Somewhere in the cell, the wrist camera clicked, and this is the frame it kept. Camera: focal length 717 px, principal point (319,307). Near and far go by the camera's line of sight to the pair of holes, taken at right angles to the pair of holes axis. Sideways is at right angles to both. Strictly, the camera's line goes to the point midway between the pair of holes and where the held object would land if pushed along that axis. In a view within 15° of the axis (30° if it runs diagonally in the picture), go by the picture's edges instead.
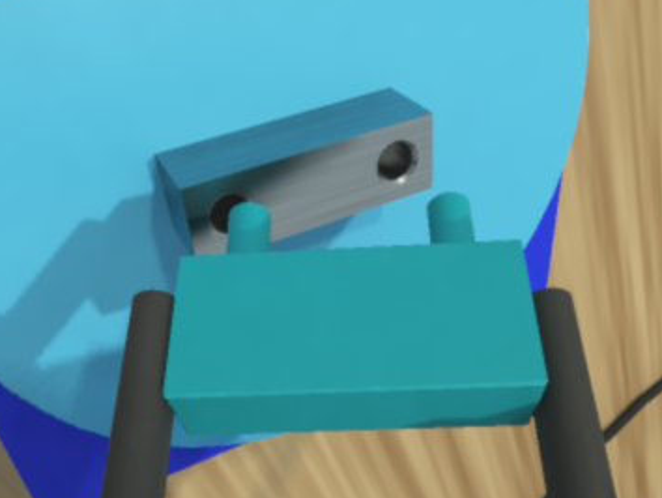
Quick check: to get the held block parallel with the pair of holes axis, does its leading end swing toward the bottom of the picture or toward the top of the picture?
Down
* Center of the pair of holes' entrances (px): (317,188)
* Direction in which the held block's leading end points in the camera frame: [0.00, -0.85, 0.53]

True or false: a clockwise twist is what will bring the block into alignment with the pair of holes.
True

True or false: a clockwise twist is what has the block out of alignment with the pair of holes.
False
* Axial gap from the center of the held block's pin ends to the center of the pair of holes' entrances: 10.2 mm
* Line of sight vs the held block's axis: 50°
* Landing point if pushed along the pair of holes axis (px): (320,182)
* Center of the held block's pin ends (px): (348,208)

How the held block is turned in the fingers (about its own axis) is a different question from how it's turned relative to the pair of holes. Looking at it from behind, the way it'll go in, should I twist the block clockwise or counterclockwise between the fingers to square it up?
clockwise

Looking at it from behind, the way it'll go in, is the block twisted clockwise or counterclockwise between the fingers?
counterclockwise
